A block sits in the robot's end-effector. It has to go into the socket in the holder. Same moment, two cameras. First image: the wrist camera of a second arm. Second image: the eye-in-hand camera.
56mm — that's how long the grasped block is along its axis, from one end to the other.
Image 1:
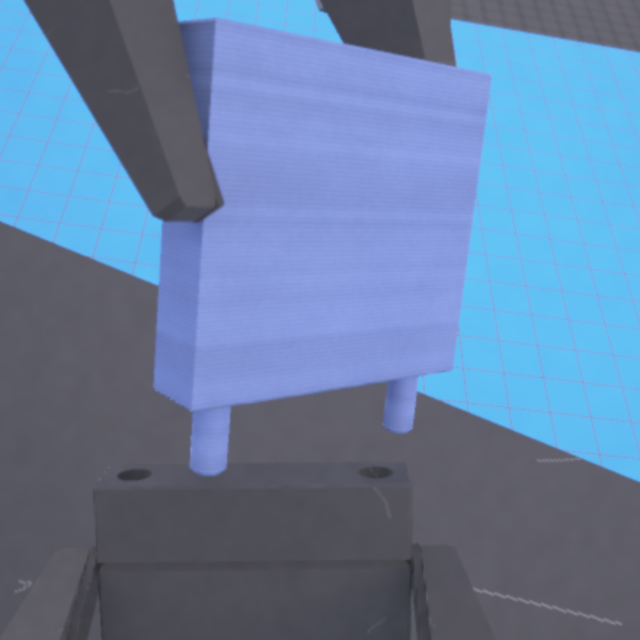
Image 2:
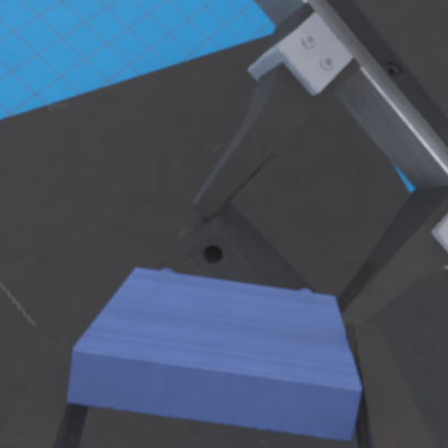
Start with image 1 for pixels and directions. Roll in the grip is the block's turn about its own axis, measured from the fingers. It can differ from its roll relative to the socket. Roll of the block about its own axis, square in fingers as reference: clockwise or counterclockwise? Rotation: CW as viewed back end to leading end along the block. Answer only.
Clockwise

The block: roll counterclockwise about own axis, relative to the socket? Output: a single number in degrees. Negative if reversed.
40

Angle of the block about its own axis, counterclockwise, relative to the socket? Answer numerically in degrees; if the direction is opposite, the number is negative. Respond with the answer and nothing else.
40

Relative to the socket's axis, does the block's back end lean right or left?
Right

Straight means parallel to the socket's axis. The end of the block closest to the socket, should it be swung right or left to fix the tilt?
It should be swung right.

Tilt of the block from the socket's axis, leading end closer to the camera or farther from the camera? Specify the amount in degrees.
3 deg farther
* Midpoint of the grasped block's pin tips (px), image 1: [311, 447]
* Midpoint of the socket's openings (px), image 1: [255, 473]
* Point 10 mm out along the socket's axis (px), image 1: [253, 407]
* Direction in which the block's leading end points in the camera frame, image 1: [-0.10, 0.97, 0.21]
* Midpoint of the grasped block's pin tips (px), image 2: [235, 286]
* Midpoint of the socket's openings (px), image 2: [258, 301]
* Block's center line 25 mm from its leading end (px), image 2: [228, 324]
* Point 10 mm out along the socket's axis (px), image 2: [259, 319]
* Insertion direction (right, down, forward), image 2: [-0.04, -0.24, 0.97]
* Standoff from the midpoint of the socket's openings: 0.0037 m
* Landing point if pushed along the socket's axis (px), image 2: [236, 280]
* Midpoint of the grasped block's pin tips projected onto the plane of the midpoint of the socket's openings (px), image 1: [311, 471]

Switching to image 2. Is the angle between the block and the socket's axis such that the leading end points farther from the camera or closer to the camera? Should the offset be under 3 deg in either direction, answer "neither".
Farther

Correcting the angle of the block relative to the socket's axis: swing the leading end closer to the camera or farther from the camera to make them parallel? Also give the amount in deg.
6 deg closer
